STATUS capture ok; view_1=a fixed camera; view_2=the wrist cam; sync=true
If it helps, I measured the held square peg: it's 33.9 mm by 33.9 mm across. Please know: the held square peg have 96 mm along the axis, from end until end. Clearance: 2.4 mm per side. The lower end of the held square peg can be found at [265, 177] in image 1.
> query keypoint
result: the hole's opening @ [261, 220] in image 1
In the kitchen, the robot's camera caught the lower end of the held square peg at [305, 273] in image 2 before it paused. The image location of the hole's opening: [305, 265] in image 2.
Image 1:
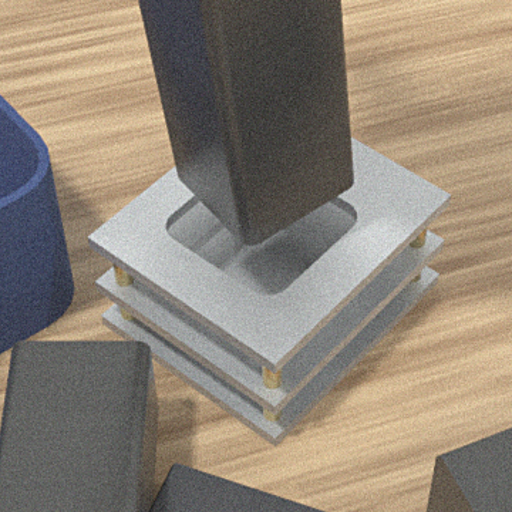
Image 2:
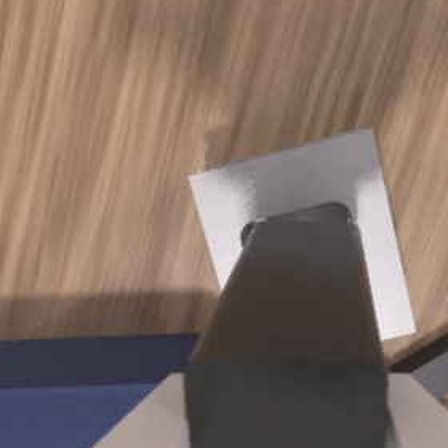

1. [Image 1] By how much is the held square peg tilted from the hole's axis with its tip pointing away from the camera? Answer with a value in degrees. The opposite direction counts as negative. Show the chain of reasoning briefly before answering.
If it were straight, the held square peg would be seen about 44° from end-on
It's seen about 44° from end-on
Its rear end leans 44 - 44 = 0°
Answer: 0
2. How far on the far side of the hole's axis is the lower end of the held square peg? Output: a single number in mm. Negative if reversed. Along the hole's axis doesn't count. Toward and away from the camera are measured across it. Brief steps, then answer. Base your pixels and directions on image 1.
Image 1: tip at [265, 177], hole at [261, 220]
Image 2: tip at [305, 273], hole at [305, 265]
Let g be the gap along the axis, d the offset away from image 1's camera, and s the offset to the right in image 1
s ≈ 0.9 mm
In image 1 it looks 10.9 mm out along the axis: 0.67 g + 0.74 d = 10.9
In image 2 it looks 2.4 mm out along the axis: 0.22 g - 0.6 d - 0.77 s = 2.4
Solving: g = 15.6 mm, d = 0.6 mm
Answer: 0.6
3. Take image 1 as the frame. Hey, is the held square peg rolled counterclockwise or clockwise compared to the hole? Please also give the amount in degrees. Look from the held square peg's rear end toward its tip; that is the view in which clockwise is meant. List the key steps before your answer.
Across its tip, its midline runs from [209, 210] to [319, 144]
Matched to the hole, that would run from [220, 218] to [307, 136]
So it's rolled about 14° clockwise
Answer: Clockwise, 14°
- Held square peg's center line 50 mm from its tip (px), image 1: [241, 19]
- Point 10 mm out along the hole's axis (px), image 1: [261, 194]
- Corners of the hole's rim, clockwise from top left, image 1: [155, 227], [253, 145], [366, 214], [270, 303]
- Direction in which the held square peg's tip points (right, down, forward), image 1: [0.08, 0.59, 0.80]
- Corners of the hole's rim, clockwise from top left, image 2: [236, 225], [347, 197], [372, 305], [265, 330]
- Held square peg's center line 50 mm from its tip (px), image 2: [298, 338]
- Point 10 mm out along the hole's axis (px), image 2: [305, 272]
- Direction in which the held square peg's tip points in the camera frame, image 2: [0.06, -0.33, 0.94]
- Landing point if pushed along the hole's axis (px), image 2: [305, 262]
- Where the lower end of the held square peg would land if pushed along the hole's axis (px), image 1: [265, 218]
